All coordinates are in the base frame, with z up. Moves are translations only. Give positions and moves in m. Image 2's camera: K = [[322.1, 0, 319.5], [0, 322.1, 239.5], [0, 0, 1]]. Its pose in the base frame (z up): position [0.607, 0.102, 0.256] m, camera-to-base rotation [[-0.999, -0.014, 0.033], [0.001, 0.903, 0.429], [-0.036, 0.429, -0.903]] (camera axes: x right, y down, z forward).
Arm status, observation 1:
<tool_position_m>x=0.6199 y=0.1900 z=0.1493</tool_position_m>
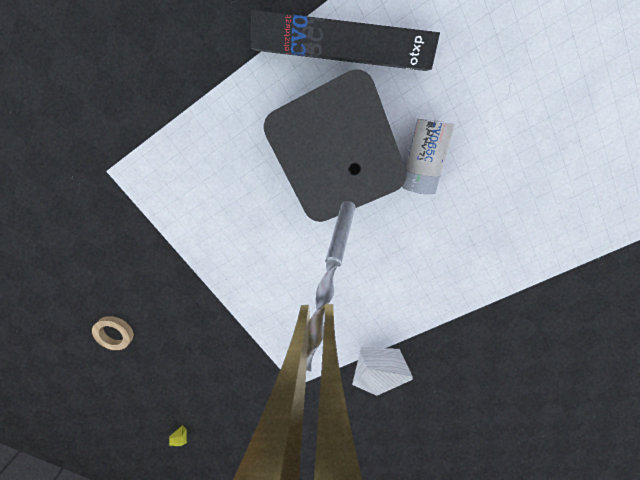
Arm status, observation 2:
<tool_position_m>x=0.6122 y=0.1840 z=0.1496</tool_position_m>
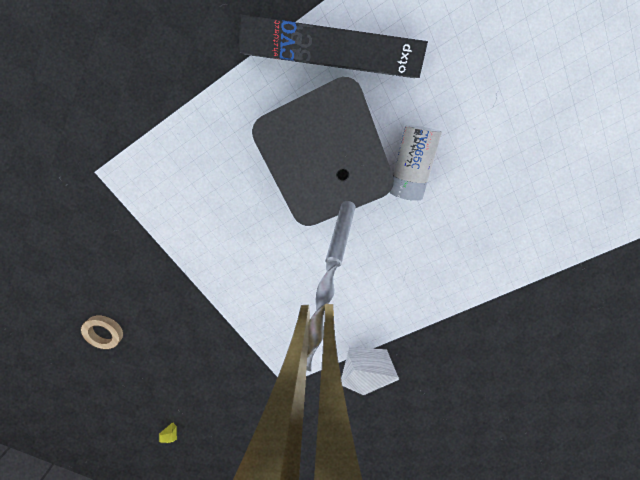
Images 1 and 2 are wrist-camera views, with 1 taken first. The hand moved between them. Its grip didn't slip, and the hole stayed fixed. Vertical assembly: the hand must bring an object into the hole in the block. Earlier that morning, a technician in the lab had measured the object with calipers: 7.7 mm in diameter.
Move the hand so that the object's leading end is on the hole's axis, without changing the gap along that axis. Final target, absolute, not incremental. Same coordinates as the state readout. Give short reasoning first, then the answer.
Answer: Now at x=0.6122 y=0.1840 z=0.1496
Move by x=0.0013 y=0.0001 z=0.0000
x: 0.6122 + 0.0013 = 0.6135
y: 0.1840 + 0.0001 = 0.1841
z: 0.1496 + 0.0000 = 0.1496
Answer: x=0.6135 y=0.1841 z=0.1496
